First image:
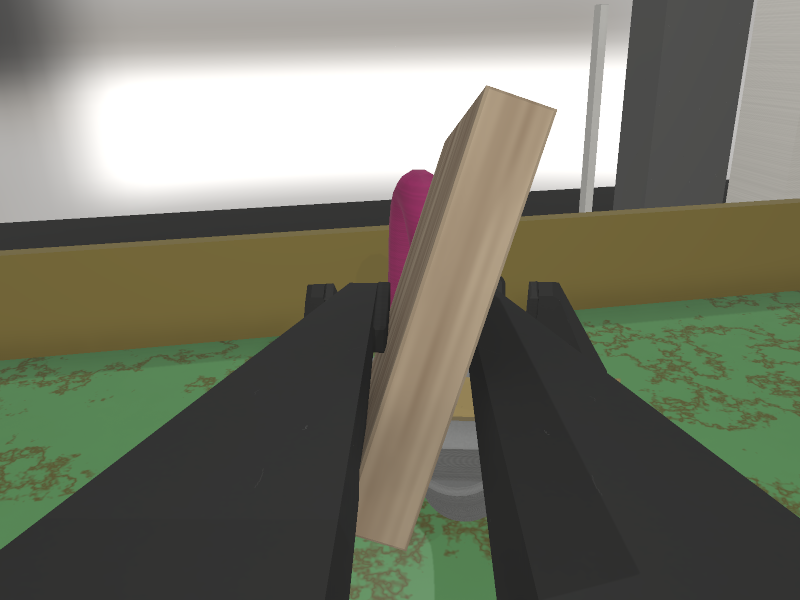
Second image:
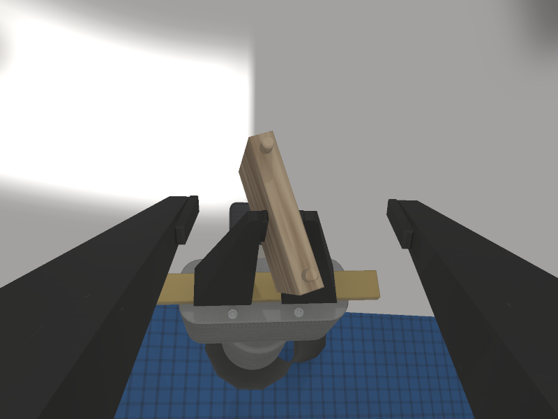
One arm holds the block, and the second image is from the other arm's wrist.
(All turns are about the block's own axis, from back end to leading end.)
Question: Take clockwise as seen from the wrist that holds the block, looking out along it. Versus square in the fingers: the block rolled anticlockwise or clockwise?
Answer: Clockwise
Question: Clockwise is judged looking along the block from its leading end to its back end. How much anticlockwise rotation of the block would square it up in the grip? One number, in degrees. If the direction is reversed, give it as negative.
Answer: -17.1
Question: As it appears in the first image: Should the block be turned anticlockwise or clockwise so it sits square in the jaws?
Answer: Anticlockwise
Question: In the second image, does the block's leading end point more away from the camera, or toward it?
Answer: Toward
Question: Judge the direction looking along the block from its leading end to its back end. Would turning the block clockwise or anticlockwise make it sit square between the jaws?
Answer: Clockwise
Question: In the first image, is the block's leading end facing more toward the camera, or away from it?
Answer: Away
